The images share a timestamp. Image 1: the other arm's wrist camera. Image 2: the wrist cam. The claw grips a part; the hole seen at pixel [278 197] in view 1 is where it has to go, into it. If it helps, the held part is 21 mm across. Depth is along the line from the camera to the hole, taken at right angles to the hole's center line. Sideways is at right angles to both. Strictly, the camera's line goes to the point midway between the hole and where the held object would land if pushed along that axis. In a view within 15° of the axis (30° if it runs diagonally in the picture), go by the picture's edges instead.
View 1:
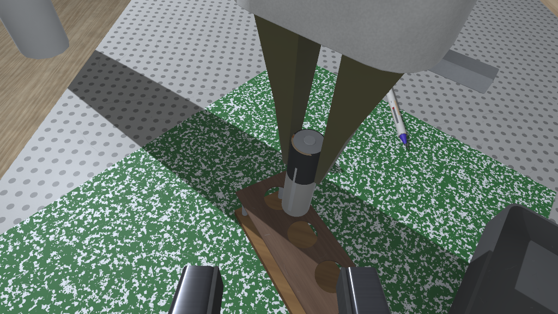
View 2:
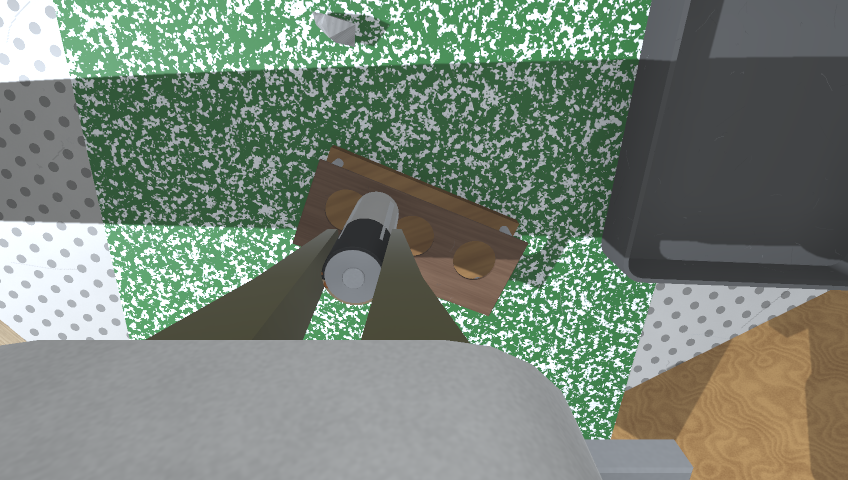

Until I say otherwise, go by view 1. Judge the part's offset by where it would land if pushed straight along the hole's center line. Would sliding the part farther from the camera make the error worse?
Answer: No

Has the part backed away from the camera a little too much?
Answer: No

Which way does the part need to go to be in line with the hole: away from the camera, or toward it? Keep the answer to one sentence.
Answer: It needs to go away from the camera.

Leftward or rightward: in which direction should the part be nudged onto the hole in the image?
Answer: Leftward

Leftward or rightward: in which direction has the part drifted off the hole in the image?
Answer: Rightward
